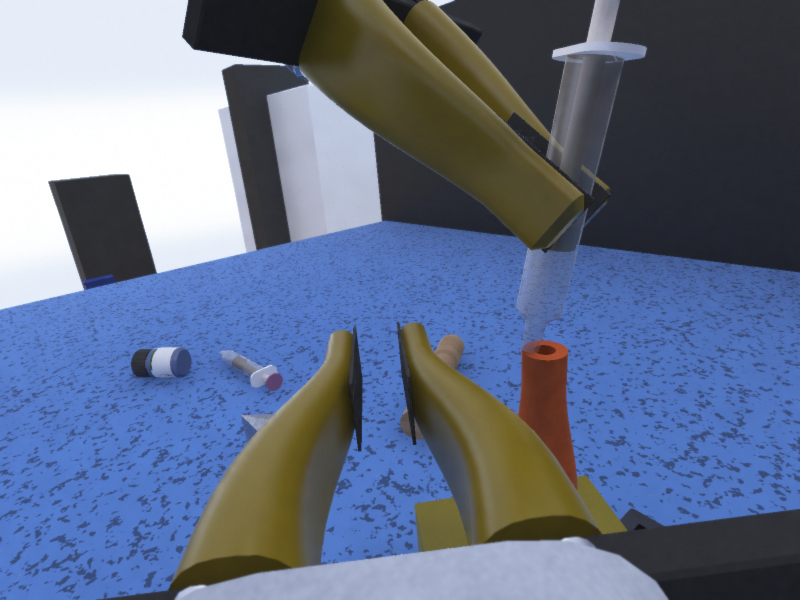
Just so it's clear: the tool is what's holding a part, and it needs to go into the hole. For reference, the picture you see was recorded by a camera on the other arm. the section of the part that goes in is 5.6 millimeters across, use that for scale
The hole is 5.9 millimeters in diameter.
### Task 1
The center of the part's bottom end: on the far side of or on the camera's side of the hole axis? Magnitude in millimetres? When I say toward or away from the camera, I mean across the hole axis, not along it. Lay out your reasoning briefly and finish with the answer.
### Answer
Lower end at (529, 349), hole at (544, 349)
Gap along the axis ≈ 0.5 mm
Pushed straight in, it lands at (529, 351)
Its miss has a component of 1.9 px towards the camera
Scale that way ≈ 1.63 px/mm
Offset = 1.9 / 1.63 = 1.2 mm
Answer: 1.2 mm to the camera's side
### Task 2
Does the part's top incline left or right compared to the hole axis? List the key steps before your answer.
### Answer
Lower end at (529, 349)
50 mm back along its center line: (571, 160)
If it were straight, that would be at (532, 159)
The difference has a component of 39.3 px right
At about 4.5 px/mm, that's 39.3 / 4.5 = 8.7 mm
Its top leans asin(8.7 / 50) = 10° that way, so its lower end points left
Answer: Right
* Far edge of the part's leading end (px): (530, 345)
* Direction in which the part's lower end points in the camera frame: [-0.08, 0.92, 0.39]
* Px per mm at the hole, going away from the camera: 1.6
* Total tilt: 10 degrees
